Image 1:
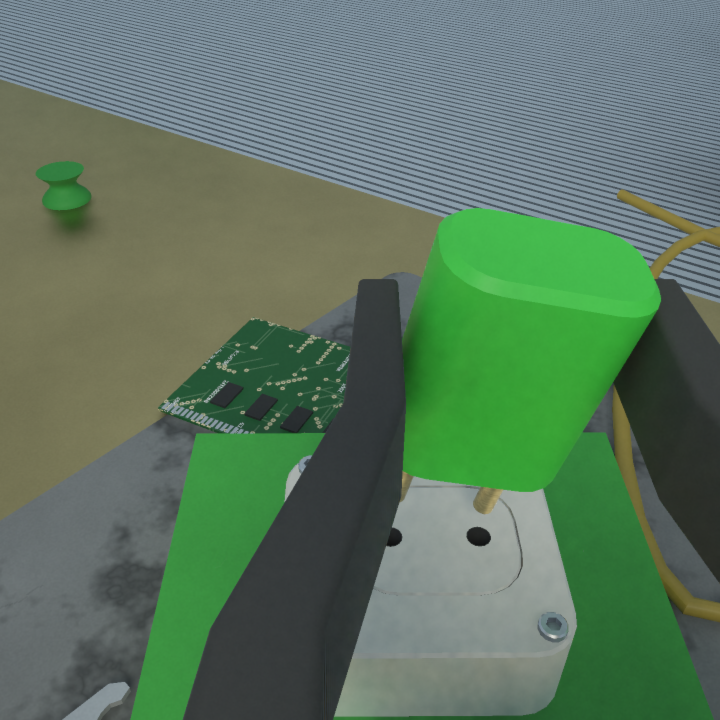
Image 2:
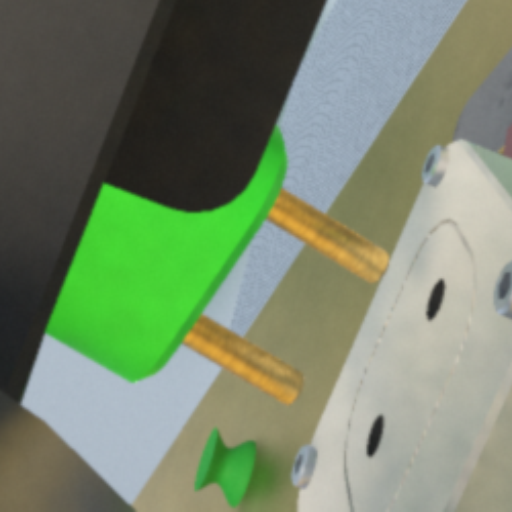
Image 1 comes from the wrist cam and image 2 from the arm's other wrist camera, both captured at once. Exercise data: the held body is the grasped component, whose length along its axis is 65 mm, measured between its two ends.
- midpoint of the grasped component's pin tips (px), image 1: [438, 501]
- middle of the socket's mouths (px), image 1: [434, 536]
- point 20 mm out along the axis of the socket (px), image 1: [441, 472]
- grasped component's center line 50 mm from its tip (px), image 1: [520, 324]
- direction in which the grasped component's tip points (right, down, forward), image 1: [-0.20, 0.71, 0.67]
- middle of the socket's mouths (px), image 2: [405, 368]
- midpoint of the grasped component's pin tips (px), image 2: [338, 330]
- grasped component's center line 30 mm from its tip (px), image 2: [136, 208]
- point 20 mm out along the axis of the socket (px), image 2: [254, 308]
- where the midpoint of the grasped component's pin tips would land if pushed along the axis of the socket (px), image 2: [404, 356]
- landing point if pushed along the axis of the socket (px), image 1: [435, 528]

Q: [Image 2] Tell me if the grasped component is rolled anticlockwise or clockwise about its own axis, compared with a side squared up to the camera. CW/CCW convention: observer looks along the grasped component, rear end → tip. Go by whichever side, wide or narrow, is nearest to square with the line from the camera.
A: clockwise

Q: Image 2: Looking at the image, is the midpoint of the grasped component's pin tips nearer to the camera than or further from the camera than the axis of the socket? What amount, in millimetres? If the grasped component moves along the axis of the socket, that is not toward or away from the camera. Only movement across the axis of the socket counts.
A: further, 2 mm

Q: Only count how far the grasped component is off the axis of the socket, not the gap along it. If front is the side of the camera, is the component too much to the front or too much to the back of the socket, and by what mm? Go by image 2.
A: Too much to the back, 2 mm.

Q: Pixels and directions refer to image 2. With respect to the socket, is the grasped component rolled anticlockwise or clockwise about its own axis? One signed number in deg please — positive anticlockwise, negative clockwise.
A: 0

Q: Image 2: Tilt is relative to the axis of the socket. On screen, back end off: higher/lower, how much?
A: Higher, 8°

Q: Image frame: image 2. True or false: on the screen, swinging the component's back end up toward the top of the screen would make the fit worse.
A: True

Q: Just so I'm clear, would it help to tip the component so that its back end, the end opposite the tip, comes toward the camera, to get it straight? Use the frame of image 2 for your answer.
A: No

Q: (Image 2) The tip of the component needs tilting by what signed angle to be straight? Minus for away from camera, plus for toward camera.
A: +9°
